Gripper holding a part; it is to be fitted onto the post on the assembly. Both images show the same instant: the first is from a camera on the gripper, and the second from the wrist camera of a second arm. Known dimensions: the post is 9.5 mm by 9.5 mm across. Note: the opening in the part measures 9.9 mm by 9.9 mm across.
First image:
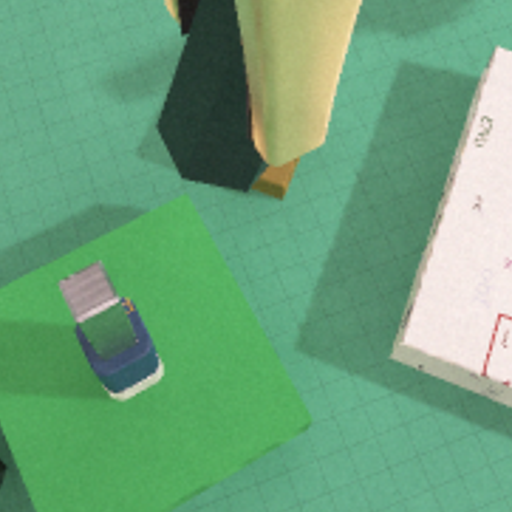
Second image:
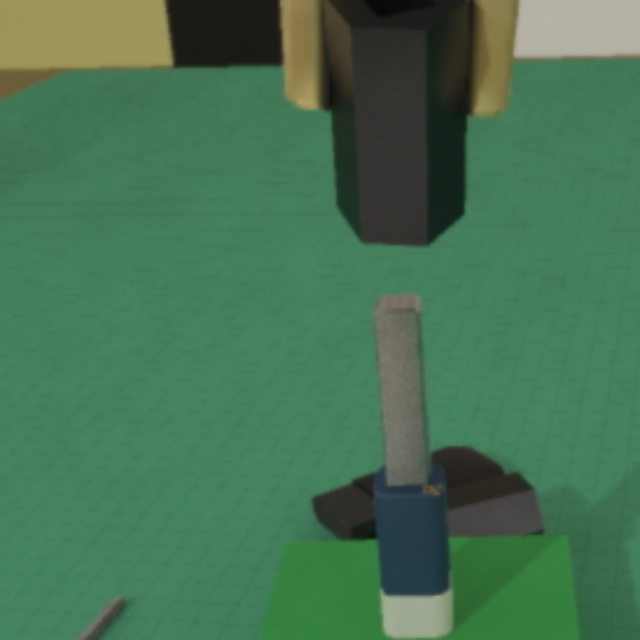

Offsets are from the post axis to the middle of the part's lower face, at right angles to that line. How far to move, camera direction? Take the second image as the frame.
32.3 mm away from the camera.

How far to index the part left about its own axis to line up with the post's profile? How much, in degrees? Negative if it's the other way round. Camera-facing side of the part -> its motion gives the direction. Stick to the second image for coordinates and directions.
26

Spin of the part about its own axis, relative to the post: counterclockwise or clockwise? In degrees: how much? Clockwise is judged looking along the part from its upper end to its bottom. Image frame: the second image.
26 deg counterclockwise

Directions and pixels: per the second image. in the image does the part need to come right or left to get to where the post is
left

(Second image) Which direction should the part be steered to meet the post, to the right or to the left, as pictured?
It should be steered to the left.

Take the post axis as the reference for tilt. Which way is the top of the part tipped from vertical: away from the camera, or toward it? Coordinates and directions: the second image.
toward

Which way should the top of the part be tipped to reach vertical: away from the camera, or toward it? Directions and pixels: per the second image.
away
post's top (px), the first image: (88, 290)
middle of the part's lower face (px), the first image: (218, 140)
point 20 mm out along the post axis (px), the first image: (72, 261)
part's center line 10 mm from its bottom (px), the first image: (233, 107)
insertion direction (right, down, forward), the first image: [-0.01, 0.45, 0.89]
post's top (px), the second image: (396, 301)
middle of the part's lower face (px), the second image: (400, 212)
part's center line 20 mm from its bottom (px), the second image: (398, 114)
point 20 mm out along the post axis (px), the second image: (390, 209)
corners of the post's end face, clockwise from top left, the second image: (379, 295), (416, 294), (415, 307), (376, 309)
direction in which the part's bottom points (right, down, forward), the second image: [0.00, 0.73, 0.68]
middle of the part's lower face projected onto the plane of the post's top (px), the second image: (410, 360)
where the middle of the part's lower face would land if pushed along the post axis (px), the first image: (220, 196)

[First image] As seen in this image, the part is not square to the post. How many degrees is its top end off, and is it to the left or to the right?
18 degrees, to the right
